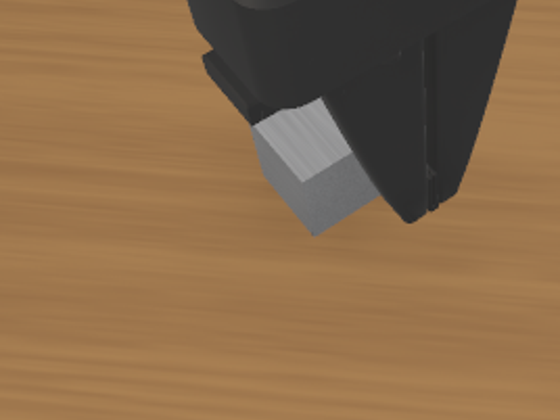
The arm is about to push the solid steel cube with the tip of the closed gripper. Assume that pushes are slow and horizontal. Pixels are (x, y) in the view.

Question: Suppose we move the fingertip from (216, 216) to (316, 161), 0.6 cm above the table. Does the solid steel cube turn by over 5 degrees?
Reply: Yes.
